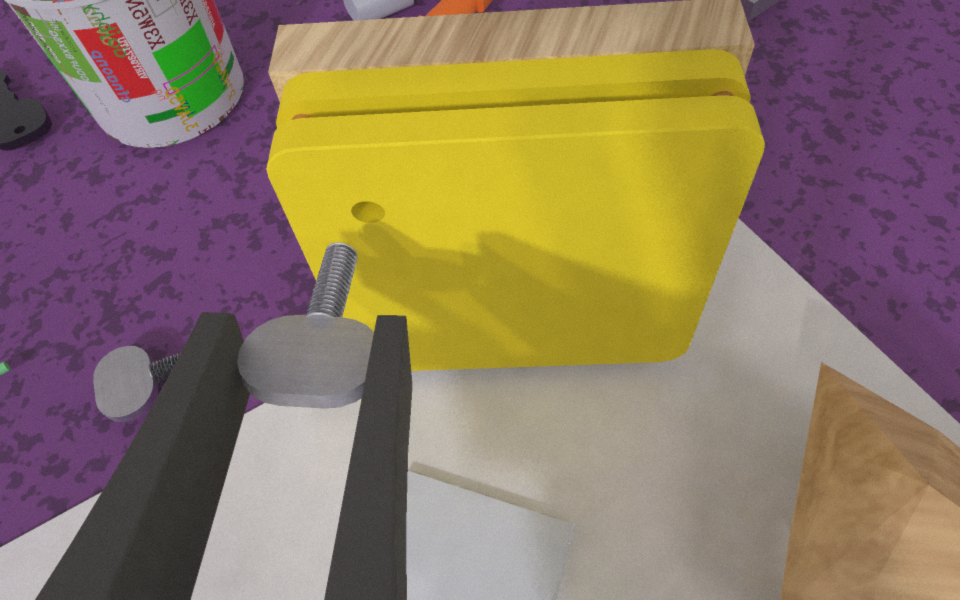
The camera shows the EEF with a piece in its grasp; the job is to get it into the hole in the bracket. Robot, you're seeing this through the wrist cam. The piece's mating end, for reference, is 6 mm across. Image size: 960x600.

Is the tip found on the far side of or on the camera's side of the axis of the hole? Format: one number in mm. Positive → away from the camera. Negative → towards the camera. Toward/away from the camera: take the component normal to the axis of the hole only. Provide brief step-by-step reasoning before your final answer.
Tip at (341, 253), hole at (368, 212)
Gap along the axis ≈ 10.4 mm
Pushed straight in, it lands at (347, 208)
Its miss has a component of 1.1 px towards the camera
Scale that way ≈ 3.37 px/mm
Offset = 1.1 / 3.37 = 0.3 mm
=> -0.3
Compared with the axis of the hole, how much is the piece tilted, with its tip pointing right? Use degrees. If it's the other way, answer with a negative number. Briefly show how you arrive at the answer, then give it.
Tip at (341, 253)
30 mm back along its center line: (302, 391)
If it were straight, that would be at (323, 408)
The difference has a component of 21.5 px left
At about 6.65 px/mm, that's 21.5 / 6.65 = 3.2 mm
Its rear end leans asin(3.2 / 30) = 6° that way, so its tip points right
=> 6
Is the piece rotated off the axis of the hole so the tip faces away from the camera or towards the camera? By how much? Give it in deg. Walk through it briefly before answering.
If it were straight, the piece would be seen about 55° from end-on
It's seen about 46° from end-on
Its rear end leans 55 - 46 = 9° towards the camera, so its tip points away from the camera
=> 9° away
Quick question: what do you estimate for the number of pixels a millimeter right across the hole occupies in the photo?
5.4
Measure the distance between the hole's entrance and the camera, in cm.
13.7 cm
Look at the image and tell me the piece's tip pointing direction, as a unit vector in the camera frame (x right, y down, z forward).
[0.07, -0.74, 0.67]
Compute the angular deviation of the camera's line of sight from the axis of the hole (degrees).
51
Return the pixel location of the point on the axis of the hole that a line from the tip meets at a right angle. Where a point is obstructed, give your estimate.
(363, 257)
